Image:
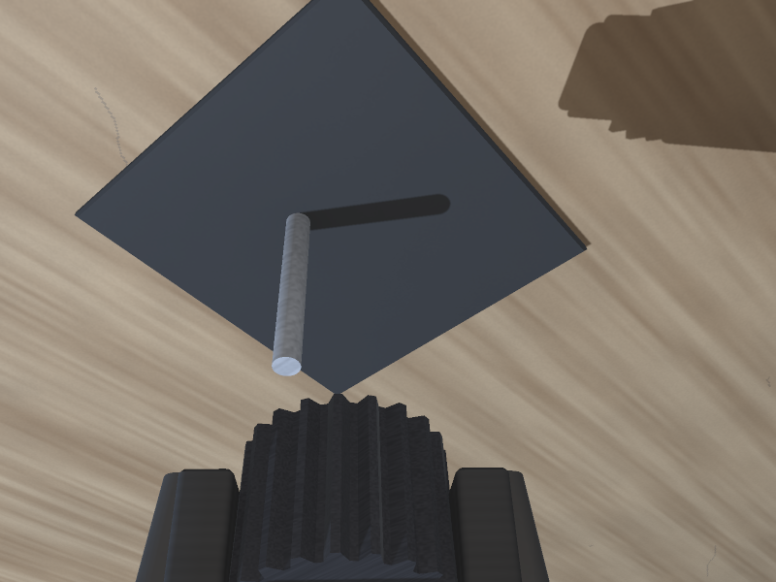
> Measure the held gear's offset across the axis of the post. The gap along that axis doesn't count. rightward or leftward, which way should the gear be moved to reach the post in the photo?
leftward

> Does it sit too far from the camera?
No.
